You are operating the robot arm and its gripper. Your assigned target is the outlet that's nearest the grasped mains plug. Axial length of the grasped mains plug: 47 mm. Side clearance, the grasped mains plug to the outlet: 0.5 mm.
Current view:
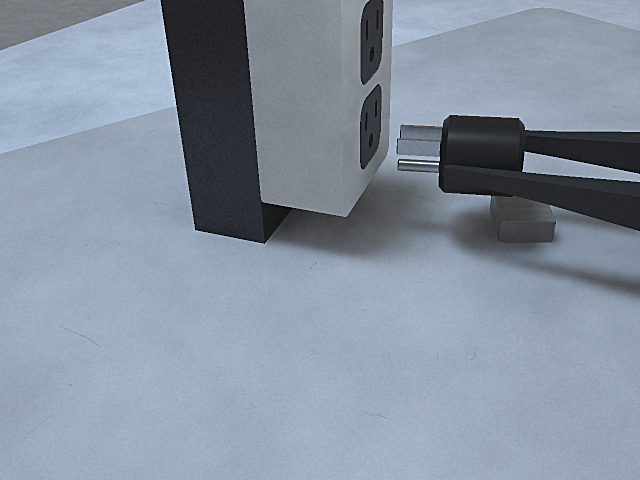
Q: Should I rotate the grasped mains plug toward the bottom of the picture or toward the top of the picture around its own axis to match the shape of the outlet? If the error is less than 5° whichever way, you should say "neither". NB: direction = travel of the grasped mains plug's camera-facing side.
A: neither
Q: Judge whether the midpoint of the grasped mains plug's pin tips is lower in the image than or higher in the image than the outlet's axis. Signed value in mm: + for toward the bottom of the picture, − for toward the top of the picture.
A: 8.0
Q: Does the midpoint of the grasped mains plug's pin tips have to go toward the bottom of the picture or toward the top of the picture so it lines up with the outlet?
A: up
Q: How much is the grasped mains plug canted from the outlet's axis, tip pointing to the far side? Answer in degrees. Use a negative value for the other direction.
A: -8.5
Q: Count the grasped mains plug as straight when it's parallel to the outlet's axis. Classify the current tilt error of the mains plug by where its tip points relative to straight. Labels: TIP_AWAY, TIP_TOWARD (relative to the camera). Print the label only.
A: TIP_TOWARD
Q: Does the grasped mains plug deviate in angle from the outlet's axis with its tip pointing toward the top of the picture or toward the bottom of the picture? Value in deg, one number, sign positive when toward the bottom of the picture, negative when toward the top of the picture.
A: 4.7
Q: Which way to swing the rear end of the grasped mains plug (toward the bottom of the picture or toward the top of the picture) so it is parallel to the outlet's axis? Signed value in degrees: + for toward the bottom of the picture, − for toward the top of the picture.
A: 4.7
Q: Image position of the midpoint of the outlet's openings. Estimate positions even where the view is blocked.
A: (371, 126)
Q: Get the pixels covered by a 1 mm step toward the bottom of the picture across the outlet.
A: 2.5
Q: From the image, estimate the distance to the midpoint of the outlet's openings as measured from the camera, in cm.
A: 28.7 cm
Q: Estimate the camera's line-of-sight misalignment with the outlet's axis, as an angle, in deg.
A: 74.3°
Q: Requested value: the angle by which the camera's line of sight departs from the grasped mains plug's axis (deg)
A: 85.2°
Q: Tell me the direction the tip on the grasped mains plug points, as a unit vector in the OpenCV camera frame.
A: [-0.98, -0.08, 0.18]
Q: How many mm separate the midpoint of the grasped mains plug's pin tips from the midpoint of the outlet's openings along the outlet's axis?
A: 12.5 mm
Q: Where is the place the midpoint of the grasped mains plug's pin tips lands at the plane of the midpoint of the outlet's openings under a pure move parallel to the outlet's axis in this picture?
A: (368, 146)
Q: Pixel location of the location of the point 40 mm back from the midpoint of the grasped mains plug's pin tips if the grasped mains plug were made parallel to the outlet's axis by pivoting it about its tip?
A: (500, 165)
